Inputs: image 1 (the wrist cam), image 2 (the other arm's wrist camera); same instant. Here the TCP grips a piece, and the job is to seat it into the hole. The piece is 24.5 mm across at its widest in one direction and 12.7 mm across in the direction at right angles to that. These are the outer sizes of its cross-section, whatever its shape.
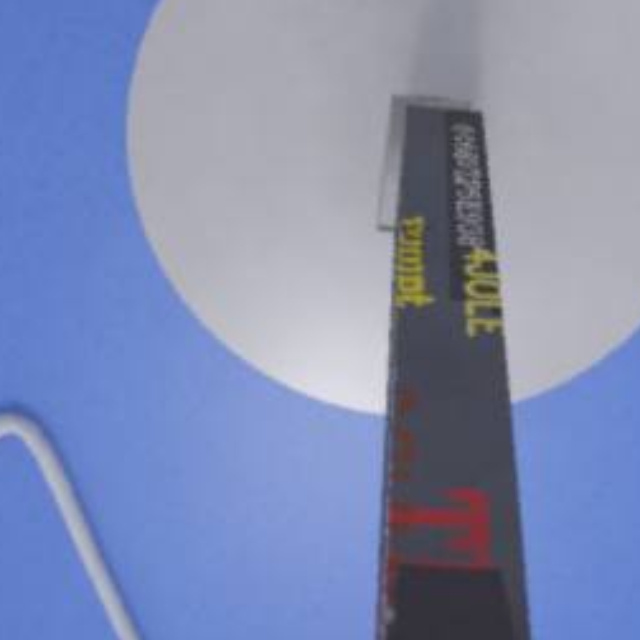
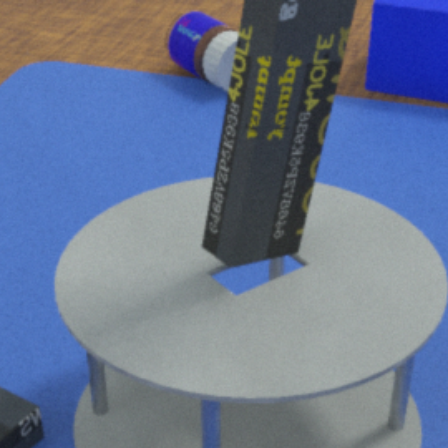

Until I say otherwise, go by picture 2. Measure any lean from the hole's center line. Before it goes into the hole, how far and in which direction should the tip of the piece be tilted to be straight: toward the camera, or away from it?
6.8° away from the camera
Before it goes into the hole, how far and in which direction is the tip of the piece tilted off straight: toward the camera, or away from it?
6.8° toward the camera
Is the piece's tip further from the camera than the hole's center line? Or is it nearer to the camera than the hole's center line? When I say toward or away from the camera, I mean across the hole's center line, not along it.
Further
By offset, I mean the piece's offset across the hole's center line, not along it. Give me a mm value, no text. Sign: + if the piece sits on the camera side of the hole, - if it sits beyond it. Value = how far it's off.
-1.0
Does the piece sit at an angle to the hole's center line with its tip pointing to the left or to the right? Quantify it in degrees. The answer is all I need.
Left, 9.3°
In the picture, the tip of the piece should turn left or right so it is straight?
right
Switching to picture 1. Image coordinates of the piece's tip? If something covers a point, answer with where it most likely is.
(437, 170)
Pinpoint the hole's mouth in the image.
(422, 167)
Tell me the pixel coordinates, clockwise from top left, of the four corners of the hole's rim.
(394, 95), (468, 103), (449, 235), (378, 228)
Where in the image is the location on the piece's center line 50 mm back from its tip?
(439, 358)
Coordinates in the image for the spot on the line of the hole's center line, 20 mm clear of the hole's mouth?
(426, 205)
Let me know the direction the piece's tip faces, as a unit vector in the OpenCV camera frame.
[0.00, -0.58, 0.82]
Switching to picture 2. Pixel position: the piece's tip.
(250, 251)
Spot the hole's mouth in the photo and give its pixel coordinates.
(258, 268)
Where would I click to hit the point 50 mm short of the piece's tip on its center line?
(286, 69)
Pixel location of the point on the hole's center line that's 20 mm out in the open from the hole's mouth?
(259, 204)
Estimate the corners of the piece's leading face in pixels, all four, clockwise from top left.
(203, 248), (268, 235), (295, 253), (230, 268)
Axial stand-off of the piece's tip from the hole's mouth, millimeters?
4.7 mm
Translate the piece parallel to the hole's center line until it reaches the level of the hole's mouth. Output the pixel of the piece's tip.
(249, 265)
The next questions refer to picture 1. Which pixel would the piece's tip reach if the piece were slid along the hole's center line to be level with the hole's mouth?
(435, 162)
